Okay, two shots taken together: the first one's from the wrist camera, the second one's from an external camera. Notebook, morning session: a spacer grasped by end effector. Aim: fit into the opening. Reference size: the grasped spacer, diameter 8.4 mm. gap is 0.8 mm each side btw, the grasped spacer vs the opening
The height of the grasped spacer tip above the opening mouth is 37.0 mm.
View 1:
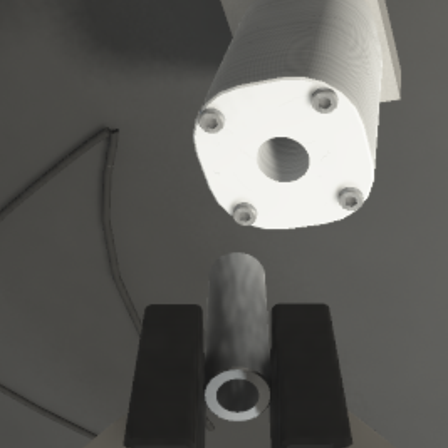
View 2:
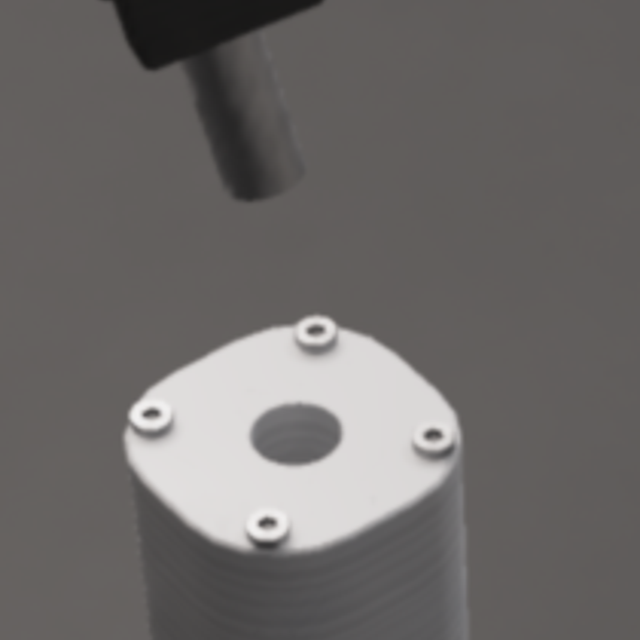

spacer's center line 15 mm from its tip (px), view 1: (237, 332)
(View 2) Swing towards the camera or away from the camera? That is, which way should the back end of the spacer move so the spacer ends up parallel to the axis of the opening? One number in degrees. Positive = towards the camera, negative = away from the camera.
+7
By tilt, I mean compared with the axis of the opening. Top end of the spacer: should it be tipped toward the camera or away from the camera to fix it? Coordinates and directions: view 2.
toward
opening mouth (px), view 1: (282, 159)
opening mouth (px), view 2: (296, 434)
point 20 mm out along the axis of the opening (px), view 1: (267, 222)
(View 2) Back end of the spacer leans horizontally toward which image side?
Left
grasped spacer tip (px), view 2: (264, 176)
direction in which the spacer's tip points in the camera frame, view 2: [0.18, 0.74, 0.64]
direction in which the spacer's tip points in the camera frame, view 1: [-0.01, -0.57, 0.82]
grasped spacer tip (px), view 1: (236, 277)
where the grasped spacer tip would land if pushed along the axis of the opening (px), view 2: (287, 451)
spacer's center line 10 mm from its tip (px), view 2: (235, 90)
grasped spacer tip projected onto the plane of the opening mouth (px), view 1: (271, 151)
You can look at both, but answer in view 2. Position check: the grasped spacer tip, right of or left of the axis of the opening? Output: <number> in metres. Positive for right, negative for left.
-0.0011
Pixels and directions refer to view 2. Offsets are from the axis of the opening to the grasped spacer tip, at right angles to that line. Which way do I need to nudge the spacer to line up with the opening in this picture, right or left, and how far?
Right, 1.1 mm
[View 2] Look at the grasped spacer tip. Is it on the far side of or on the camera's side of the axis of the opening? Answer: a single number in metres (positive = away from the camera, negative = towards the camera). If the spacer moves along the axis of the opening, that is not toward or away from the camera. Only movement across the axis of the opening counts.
-0.0025
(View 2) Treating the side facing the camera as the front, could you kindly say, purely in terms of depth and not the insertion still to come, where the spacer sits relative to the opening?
In front of it
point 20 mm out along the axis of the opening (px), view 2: (284, 290)
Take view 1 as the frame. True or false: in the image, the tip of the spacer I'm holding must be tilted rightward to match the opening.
True
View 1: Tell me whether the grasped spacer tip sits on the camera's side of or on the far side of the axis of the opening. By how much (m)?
0.0013 m to the camera's side
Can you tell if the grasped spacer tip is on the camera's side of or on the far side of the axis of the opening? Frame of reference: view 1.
camera's side
